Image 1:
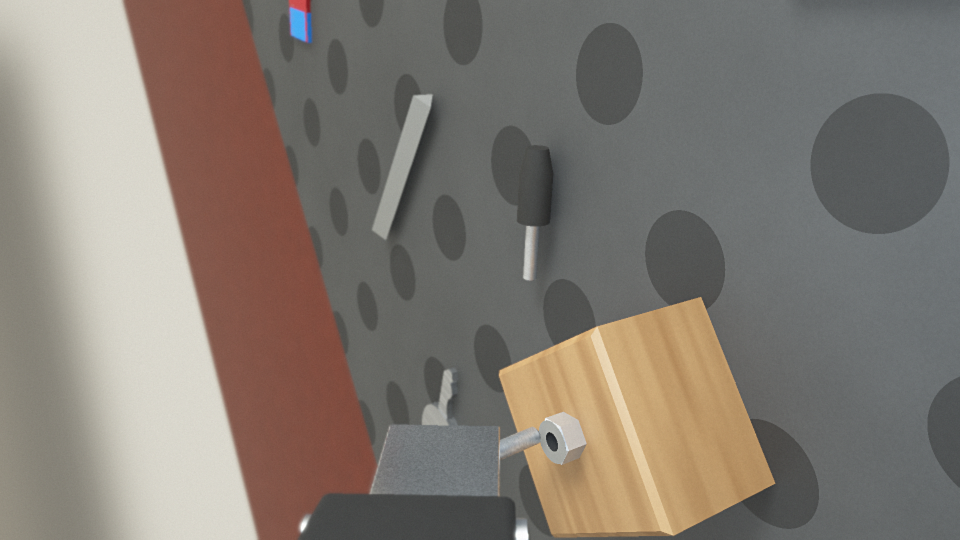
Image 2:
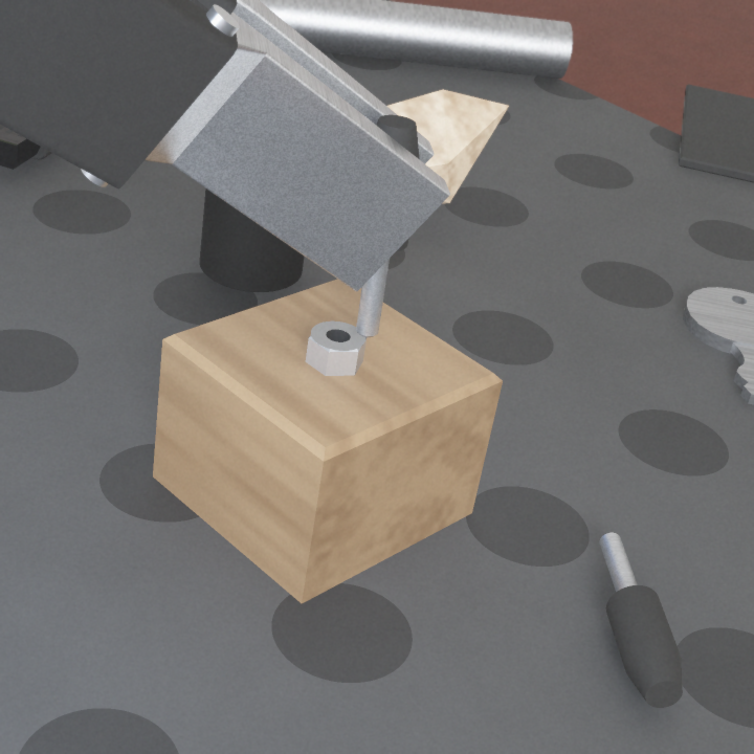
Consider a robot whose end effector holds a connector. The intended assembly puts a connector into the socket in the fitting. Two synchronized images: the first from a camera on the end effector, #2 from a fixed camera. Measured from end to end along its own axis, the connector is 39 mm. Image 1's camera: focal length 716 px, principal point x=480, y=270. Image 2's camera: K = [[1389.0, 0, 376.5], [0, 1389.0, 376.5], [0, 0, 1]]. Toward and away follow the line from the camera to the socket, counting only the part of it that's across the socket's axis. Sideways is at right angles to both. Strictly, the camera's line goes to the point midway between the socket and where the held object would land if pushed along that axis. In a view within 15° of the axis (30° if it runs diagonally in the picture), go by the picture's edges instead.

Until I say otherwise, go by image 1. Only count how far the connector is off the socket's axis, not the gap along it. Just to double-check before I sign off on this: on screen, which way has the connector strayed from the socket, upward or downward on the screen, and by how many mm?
Upward, 2.6 mm
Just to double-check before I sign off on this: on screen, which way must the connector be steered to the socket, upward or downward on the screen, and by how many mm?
Downward, 2.6 mm
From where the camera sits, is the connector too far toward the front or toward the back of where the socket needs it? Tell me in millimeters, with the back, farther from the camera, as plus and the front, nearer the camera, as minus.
+4.5 mm
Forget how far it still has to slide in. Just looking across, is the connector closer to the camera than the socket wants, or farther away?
farther away
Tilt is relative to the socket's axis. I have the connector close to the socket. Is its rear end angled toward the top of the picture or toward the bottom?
Bottom
